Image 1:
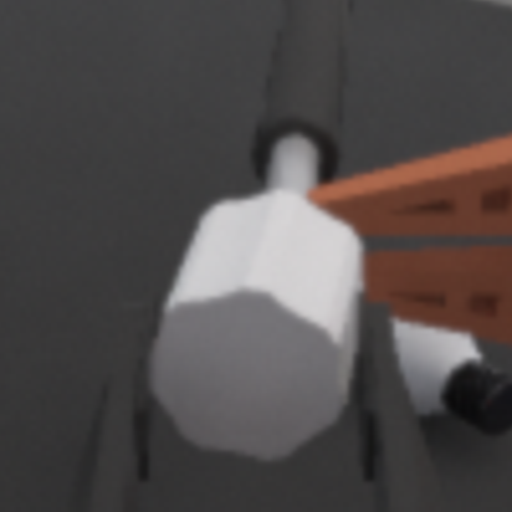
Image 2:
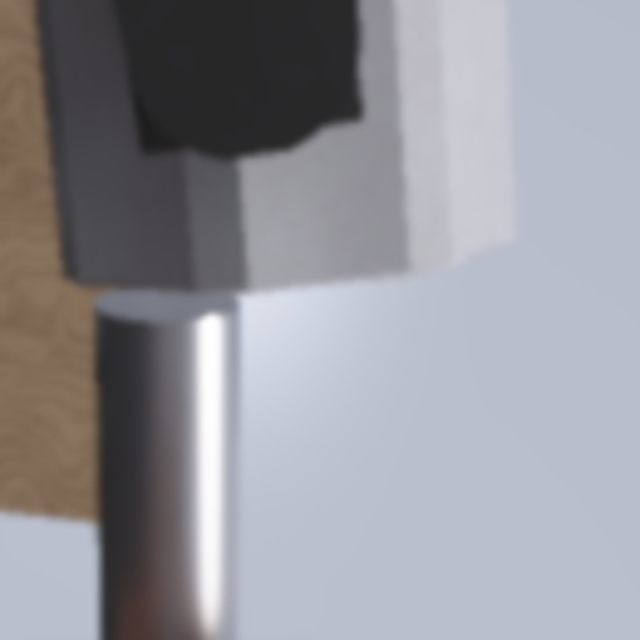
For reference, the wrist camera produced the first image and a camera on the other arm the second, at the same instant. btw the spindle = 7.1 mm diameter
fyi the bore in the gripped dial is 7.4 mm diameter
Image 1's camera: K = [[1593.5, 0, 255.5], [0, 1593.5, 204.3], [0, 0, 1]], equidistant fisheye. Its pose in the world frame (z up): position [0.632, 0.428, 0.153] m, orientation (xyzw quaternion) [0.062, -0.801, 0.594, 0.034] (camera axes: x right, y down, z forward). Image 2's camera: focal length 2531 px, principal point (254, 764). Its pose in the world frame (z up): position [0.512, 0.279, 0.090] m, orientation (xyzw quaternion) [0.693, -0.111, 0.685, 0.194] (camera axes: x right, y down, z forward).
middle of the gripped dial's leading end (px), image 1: (276, 272)
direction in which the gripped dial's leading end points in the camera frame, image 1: [0.16, -0.45, 0.88]
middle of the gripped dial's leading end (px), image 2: (285, 254)
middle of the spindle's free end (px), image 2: (167, 302)
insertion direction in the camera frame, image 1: [0.07, -0.38, 0.92]
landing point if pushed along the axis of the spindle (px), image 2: (285, 303)
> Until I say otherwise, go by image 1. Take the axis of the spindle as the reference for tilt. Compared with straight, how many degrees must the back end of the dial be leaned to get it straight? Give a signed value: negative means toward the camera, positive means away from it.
-5°
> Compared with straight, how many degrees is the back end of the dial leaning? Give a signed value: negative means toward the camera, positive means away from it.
+5°
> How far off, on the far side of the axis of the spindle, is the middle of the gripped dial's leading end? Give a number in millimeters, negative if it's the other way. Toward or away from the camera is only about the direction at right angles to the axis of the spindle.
-5.7
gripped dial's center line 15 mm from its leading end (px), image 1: (256, 338)
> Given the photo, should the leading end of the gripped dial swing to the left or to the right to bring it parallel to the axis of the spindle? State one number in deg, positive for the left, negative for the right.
4
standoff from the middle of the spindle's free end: 2.4 mm
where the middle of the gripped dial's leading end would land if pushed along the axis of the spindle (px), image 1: (277, 263)
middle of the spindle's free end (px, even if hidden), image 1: (274, 306)
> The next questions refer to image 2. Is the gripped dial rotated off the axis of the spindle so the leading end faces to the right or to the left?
right
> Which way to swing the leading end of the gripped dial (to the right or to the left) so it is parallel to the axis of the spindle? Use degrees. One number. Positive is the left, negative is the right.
5
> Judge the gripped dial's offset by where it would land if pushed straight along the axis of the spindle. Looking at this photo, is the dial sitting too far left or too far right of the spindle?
It's sitting too far right.
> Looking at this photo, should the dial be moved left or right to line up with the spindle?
It should be moved left.
